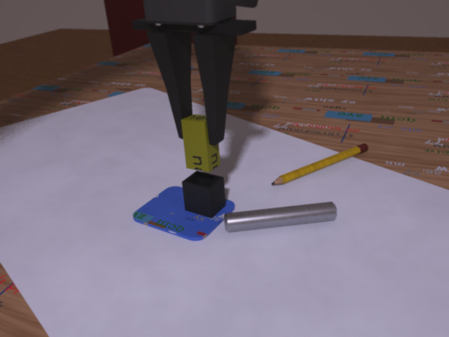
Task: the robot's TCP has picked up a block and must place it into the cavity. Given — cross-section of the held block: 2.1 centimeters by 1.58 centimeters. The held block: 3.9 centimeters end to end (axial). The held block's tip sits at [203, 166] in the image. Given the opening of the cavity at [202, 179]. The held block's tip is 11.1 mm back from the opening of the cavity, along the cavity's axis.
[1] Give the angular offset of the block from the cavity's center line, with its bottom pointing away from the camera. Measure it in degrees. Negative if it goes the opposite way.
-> -6
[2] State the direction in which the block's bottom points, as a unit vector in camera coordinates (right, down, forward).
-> [0.07, 0.92, 0.37]
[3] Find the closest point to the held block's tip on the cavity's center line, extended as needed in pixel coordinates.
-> [201, 166]
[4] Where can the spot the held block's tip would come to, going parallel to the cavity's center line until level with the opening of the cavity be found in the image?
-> [204, 179]
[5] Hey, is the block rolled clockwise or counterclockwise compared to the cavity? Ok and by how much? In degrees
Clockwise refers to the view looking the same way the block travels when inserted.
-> 0°
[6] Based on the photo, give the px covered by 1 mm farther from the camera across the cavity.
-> 0.6
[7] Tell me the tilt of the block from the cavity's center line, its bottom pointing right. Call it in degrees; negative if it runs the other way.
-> 0
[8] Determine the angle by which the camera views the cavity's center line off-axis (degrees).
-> 61°
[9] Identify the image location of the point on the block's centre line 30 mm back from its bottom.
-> [199, 129]
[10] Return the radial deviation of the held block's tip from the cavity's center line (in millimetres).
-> 1 mm
